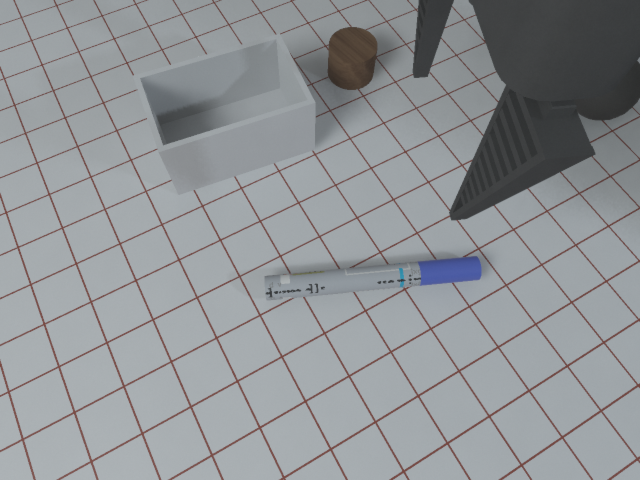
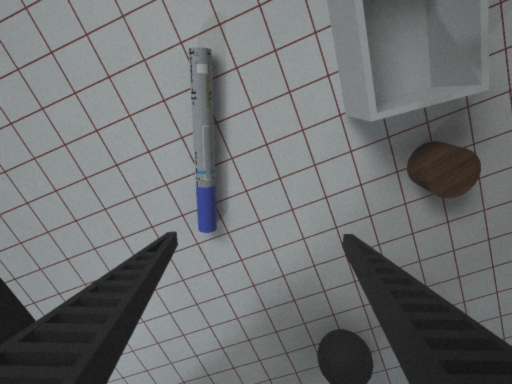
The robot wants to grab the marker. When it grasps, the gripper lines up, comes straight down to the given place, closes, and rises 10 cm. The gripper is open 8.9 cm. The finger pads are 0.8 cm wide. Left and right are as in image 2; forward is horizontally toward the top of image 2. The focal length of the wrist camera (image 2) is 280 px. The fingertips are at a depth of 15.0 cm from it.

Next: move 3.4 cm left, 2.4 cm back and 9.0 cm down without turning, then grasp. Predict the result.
It's held firmly, and lifts cleanly.
